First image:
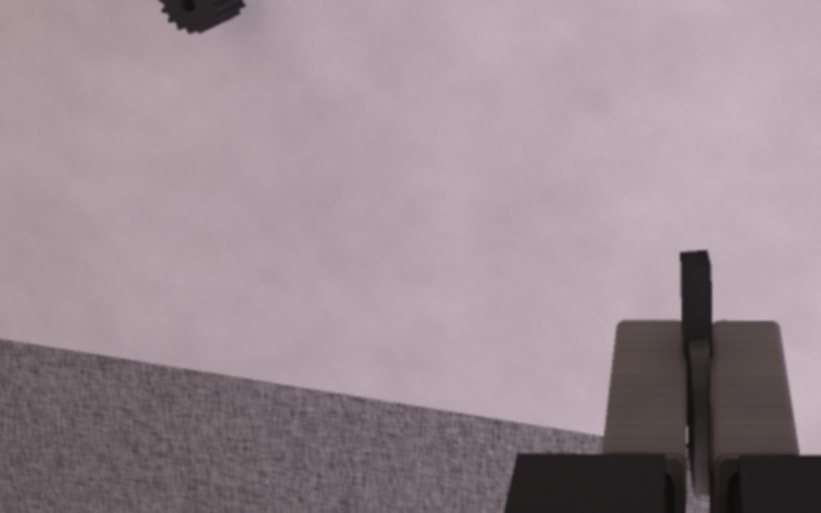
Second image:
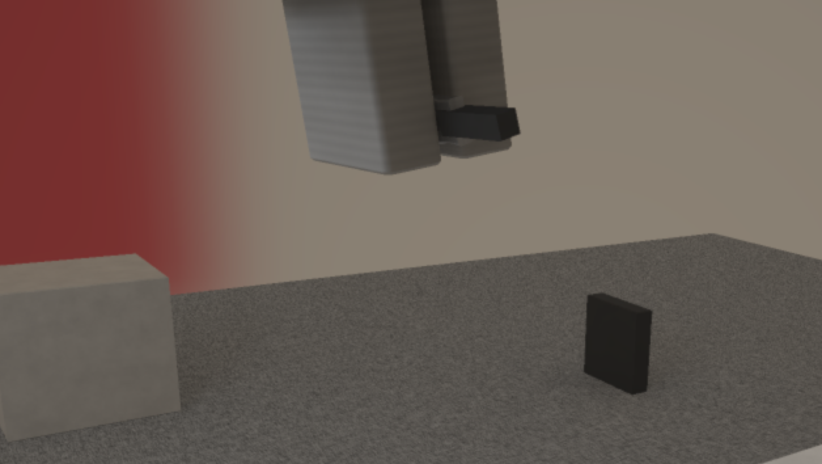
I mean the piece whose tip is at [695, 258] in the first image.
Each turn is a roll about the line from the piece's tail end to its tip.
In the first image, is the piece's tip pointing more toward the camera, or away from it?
Toward

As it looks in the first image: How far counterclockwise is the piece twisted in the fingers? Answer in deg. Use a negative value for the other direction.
7
